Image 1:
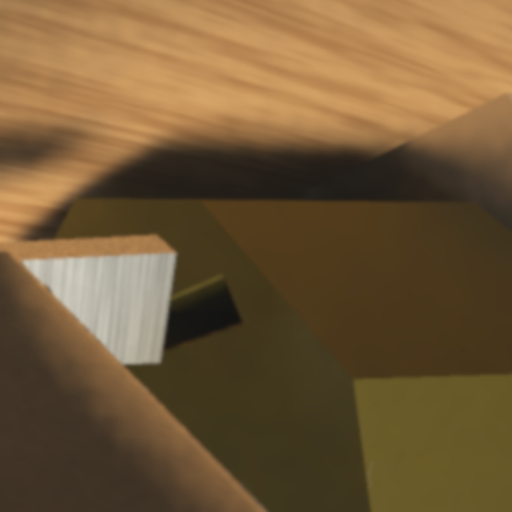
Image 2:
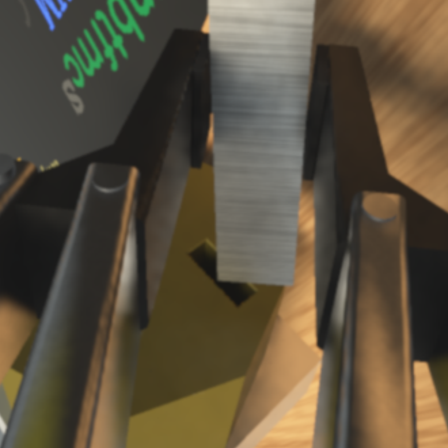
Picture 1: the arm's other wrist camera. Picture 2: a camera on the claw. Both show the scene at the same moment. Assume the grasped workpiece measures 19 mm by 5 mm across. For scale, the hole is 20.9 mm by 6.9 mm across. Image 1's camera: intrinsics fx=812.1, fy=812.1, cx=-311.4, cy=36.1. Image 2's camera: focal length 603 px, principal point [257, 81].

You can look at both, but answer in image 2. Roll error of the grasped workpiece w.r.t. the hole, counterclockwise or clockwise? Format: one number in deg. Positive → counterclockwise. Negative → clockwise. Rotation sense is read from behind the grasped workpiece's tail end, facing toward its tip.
40
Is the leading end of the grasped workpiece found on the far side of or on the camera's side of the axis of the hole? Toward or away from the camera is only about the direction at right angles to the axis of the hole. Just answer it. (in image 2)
Camera's side
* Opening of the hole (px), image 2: [221, 271]
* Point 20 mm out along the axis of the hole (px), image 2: [228, 229]
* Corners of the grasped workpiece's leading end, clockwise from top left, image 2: [220, 264], [293, 270], [293, 286], [217, 280]
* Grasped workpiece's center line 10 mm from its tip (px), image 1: [94, 302]
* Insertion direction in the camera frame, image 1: [0.99, 0.04, 0.16]
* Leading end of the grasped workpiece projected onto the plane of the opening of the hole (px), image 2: [249, 301]
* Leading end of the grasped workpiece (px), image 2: [256, 275]
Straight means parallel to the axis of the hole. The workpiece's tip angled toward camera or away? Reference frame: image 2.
toward
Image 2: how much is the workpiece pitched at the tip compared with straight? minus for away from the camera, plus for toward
+6°
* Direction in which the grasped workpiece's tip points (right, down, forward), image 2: [-0.02, 0.83, 0.56]
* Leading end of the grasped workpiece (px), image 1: [159, 298]
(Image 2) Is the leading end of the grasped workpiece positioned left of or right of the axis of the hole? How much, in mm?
Right, 9 mm
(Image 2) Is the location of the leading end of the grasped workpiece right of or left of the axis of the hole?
Right
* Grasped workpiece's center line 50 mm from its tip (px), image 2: [259, 120]
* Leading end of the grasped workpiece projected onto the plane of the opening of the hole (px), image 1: [236, 297]
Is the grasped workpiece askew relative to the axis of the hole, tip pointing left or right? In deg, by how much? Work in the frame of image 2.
Right, 8°
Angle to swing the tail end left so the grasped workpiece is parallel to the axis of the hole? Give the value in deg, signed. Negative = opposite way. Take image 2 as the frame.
-8
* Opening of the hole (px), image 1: [186, 316]
